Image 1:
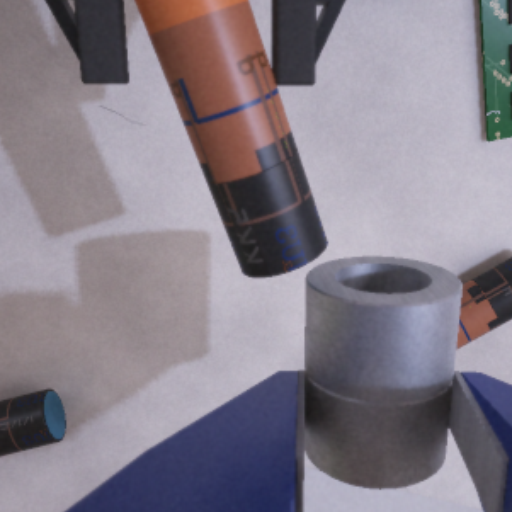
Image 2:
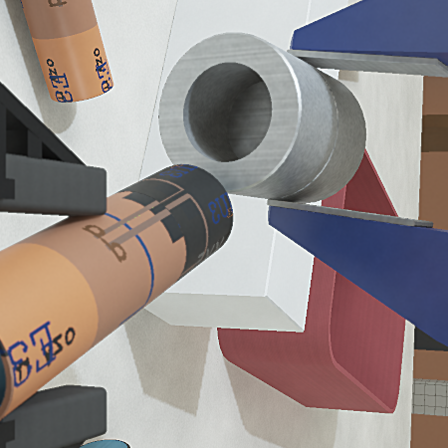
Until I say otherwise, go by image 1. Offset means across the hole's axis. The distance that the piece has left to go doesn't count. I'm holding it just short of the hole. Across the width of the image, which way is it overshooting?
To the left.

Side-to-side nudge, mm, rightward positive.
19.6 mm

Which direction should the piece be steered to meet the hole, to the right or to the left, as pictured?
It should be steered to the right.

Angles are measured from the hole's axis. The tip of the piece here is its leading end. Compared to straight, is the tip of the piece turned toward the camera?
No

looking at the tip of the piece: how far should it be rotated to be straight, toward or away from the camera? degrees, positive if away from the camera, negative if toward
-6.5°

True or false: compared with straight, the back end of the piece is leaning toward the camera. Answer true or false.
true

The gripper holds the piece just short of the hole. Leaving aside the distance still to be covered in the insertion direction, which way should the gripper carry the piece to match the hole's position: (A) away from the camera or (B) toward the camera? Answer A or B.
B

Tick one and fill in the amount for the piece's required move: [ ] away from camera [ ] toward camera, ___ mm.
Toward camera, 2.5 mm

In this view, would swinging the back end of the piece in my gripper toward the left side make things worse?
Yes

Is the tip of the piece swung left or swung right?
It's swung right.

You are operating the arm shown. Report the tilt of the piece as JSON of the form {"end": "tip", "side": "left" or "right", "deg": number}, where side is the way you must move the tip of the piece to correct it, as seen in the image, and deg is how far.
{"end": "tip", "side": "left", "deg": 18.2}
